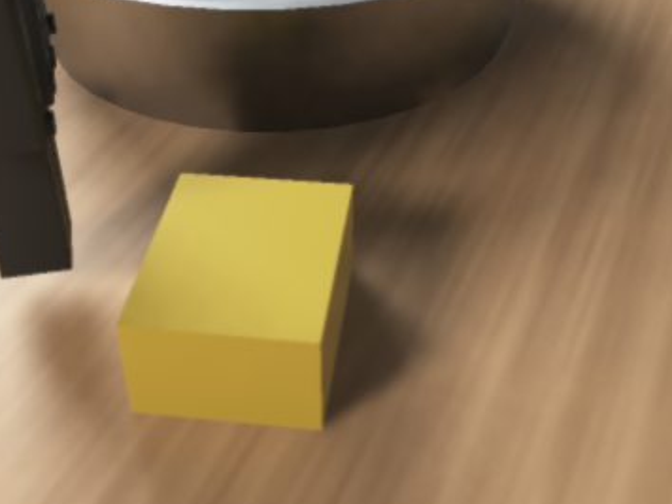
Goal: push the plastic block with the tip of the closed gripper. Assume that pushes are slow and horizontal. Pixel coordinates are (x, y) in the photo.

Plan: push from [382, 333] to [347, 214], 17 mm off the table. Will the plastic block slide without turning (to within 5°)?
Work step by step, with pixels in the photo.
In the photo, it goes mostly up.
The center of mass is at [246, 293]. Projected to the push's height, it's at [245, 272].
The push's line passes right of the center of mass.
Pushing up, right of the center of mass, turns it counterclockwise.
Answer: No
